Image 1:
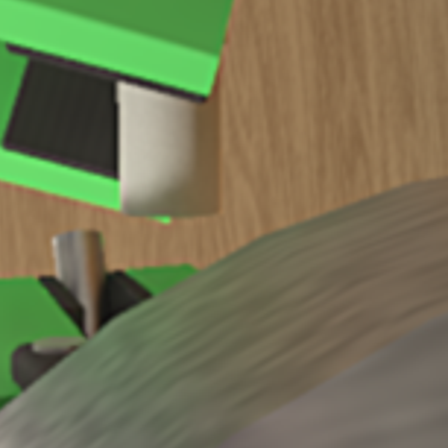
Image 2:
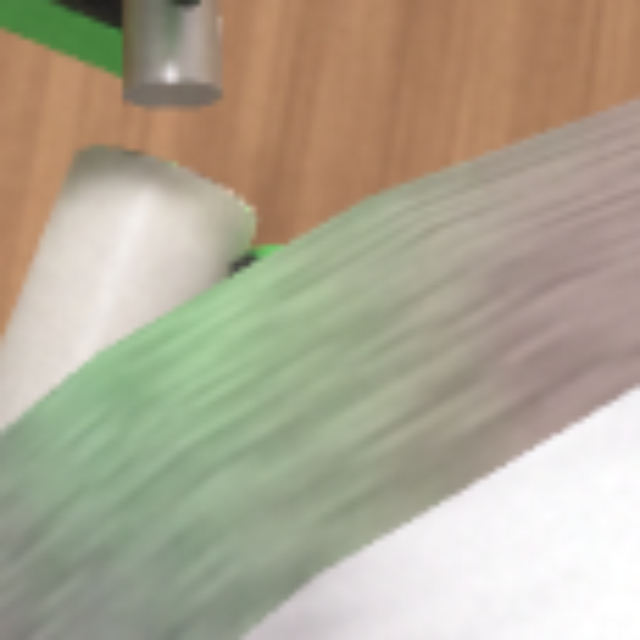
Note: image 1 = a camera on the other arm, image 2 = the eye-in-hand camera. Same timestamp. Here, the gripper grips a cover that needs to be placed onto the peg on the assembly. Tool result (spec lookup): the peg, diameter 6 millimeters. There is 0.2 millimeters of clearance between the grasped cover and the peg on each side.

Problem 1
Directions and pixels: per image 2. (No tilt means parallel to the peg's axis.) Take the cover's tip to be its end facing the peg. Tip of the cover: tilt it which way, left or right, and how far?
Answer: 20.8° to the left

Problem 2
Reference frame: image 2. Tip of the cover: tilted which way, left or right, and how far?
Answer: 20.8° to the right

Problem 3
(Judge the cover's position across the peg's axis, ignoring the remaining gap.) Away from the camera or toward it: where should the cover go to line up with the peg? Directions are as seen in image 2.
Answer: Toward it

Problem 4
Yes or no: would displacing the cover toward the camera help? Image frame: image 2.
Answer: Yes

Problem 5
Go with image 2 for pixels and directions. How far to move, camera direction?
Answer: 12.0 mm toward the camera.
